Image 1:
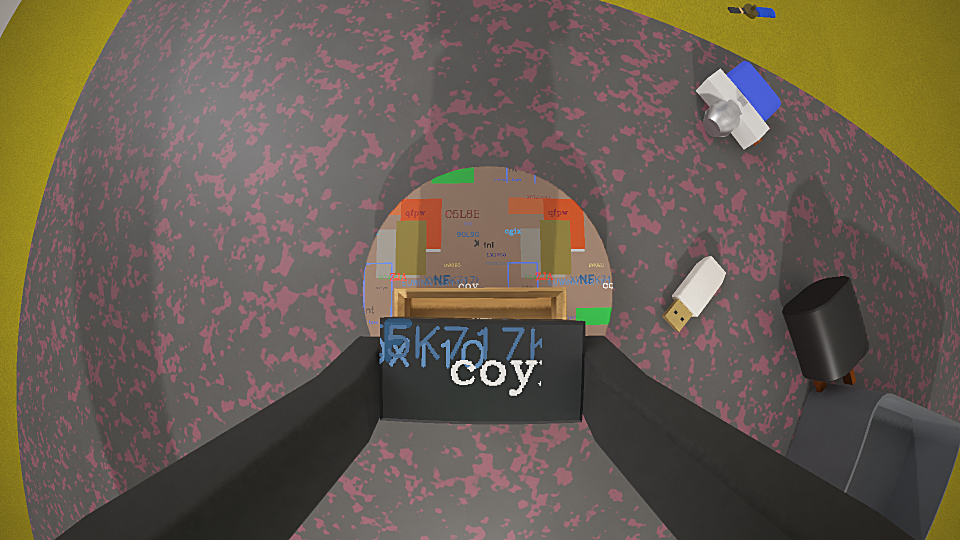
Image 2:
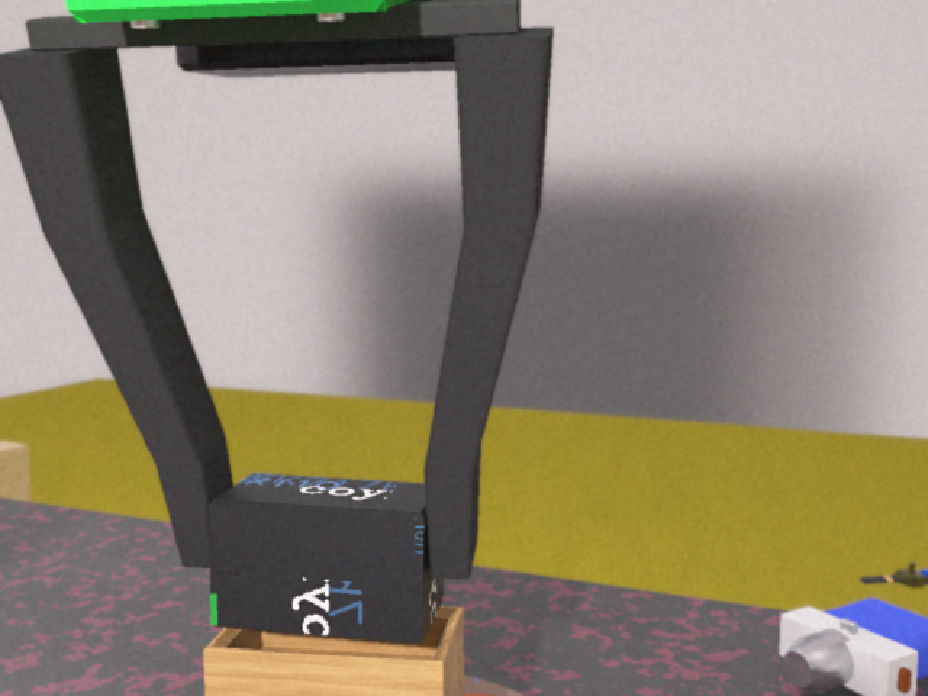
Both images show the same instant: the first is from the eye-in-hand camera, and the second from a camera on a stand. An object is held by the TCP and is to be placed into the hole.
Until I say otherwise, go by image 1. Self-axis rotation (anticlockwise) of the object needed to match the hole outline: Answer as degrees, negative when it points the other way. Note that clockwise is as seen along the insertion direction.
1
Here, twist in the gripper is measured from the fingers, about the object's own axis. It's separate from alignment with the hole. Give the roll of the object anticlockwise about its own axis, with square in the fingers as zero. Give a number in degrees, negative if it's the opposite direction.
-1
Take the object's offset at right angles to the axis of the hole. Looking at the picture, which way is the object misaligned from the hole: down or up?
Down
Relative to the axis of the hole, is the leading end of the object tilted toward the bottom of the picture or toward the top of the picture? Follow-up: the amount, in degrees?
0 degrees
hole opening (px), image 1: x=480, y=337
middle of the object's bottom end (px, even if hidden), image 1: x=479, y=358
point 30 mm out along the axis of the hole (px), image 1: x=480, y=345
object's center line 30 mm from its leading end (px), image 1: x=482, y=373
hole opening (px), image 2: x=339, y=626
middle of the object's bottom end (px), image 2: x=331, y=615
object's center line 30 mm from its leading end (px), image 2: x=331, y=496
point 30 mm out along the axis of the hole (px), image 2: x=336, y=510
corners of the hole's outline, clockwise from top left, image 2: x=259, y=601, x=449, y=611, x=431, y=655, x=221, y=643
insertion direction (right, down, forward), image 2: [0.01, 0.99, 0.12]
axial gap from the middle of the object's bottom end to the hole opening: 5.5 mm
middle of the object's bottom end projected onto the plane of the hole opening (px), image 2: x=331, y=637
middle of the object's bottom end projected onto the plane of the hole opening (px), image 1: x=480, y=357
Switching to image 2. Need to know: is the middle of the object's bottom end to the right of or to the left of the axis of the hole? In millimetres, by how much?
left, 2.0 mm
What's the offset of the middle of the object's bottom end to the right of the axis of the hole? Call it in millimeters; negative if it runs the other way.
-2.0
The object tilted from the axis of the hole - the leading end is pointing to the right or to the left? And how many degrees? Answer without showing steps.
left, 1 degree
